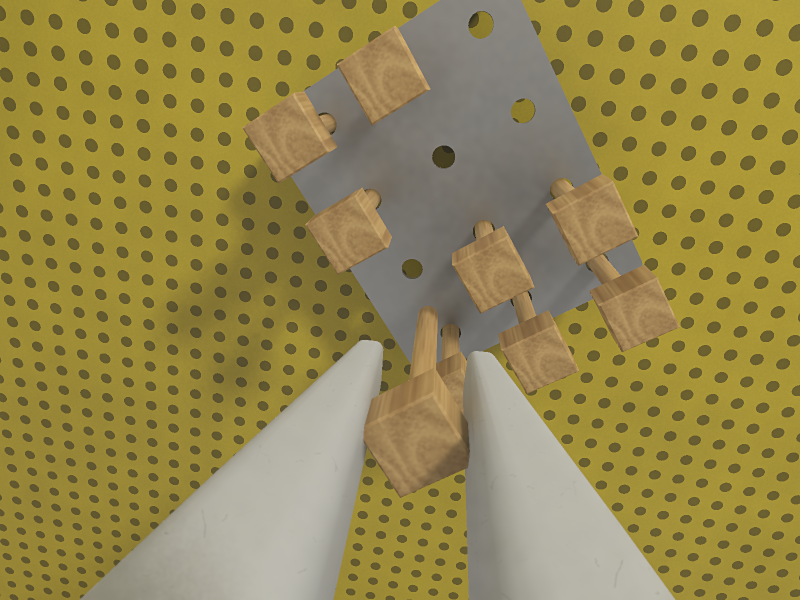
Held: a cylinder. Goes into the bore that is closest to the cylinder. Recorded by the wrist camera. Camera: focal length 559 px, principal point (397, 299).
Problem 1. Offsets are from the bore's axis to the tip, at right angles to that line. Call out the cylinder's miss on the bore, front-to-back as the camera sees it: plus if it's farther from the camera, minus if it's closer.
+3.5 mm
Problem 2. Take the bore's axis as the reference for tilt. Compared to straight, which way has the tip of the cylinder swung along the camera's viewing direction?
Away from the camera
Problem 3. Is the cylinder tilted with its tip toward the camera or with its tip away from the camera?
It's tilted 5° with its tip away from the camera.
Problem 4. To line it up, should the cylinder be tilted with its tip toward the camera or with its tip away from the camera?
Tilt it 5° with its tip toward the camera.
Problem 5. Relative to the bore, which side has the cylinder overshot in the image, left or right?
Right
